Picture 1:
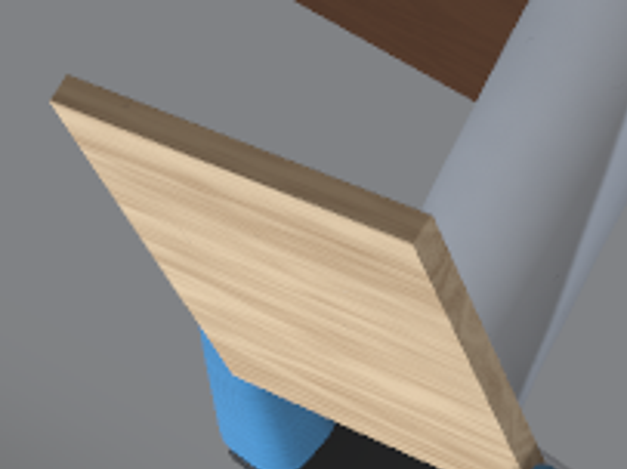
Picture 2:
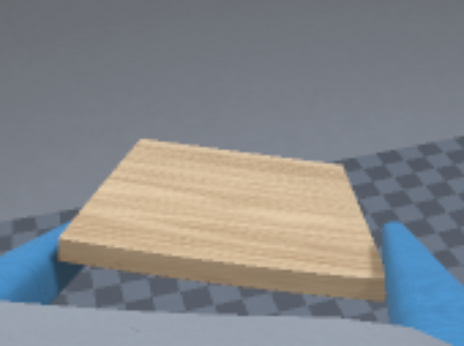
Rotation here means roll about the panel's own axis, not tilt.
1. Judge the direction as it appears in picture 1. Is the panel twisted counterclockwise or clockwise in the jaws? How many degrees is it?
Counterclockwise, 9°

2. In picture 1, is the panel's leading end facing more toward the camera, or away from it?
Toward
